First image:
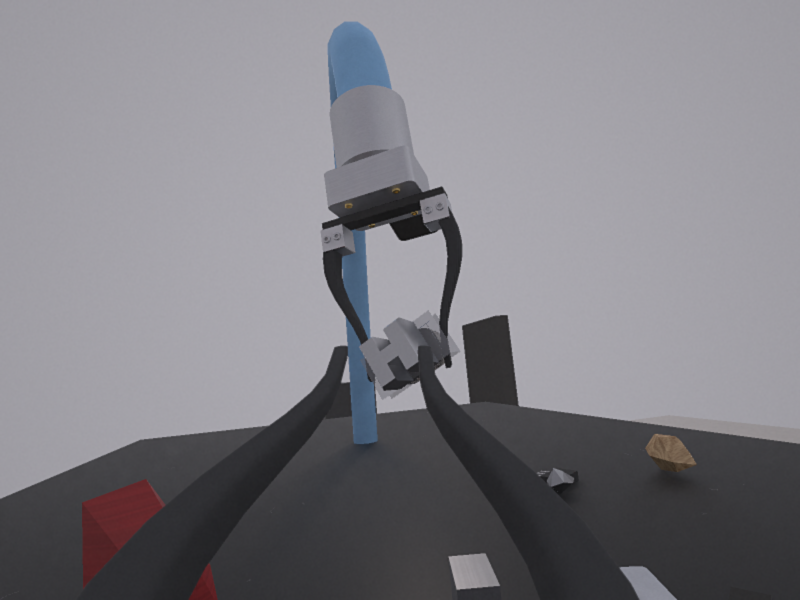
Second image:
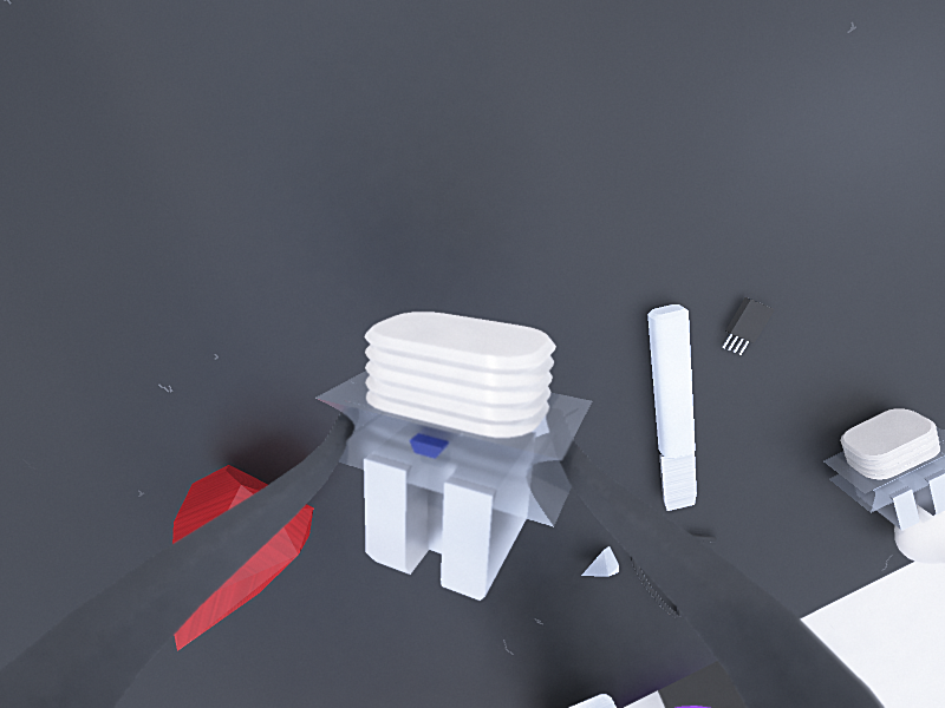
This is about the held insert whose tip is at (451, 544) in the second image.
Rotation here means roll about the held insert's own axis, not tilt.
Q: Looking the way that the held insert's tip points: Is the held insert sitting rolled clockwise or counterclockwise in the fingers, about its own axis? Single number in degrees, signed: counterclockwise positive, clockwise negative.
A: -23

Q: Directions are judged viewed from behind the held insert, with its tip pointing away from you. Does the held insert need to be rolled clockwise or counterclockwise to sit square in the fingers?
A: counterclockwise
